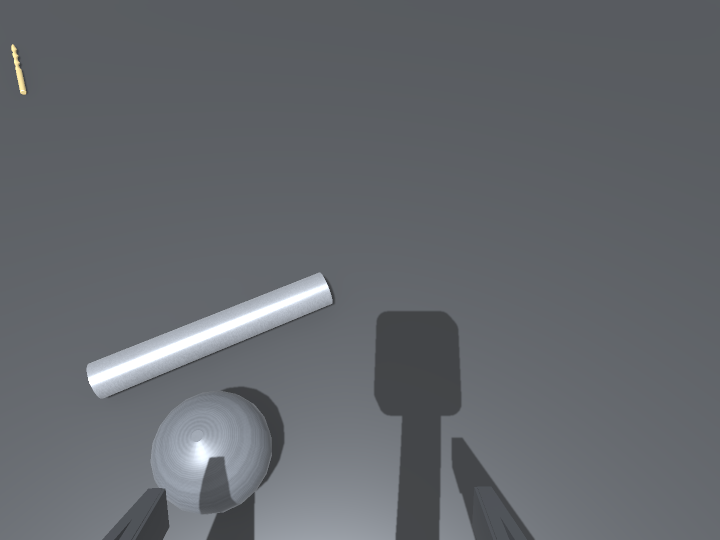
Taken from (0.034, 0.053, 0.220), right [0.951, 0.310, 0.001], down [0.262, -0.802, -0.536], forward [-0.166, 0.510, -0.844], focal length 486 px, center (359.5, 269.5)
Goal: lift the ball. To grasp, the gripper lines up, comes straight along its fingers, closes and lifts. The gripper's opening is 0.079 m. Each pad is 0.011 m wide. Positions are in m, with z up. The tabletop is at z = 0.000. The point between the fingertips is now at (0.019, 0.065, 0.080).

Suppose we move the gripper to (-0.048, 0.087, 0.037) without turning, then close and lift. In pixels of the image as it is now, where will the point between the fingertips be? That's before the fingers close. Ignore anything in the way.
(182, 399)

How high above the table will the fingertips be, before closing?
0.037 m

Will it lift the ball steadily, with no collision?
No.

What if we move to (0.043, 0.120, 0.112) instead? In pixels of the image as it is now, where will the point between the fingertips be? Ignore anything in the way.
(474, 295)

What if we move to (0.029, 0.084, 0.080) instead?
(377, 445)

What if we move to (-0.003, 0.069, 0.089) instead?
(239, 457)

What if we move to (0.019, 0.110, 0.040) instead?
(369, 395)

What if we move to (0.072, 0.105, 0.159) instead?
(717, 277)

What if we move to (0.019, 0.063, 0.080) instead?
(317, 514)

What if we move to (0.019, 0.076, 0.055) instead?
(337, 481)
